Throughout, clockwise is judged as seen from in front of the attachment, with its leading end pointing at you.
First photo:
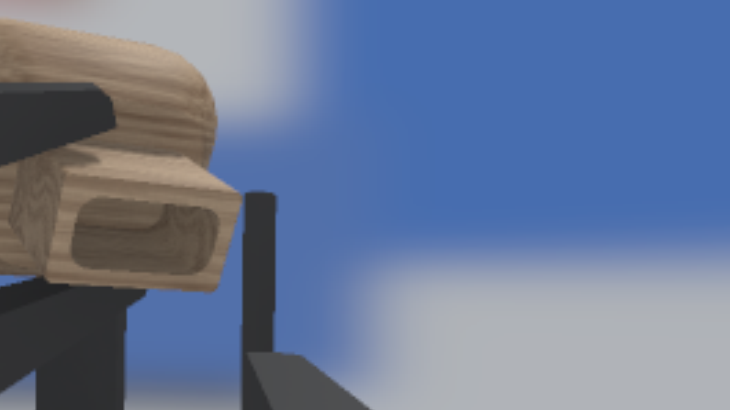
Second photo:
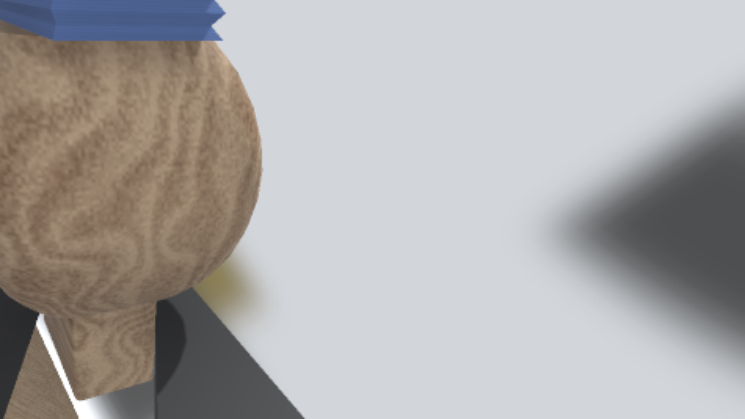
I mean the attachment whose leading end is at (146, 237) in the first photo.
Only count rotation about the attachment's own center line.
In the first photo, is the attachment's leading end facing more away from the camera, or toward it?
toward
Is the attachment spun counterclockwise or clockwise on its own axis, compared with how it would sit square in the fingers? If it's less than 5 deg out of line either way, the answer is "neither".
clockwise
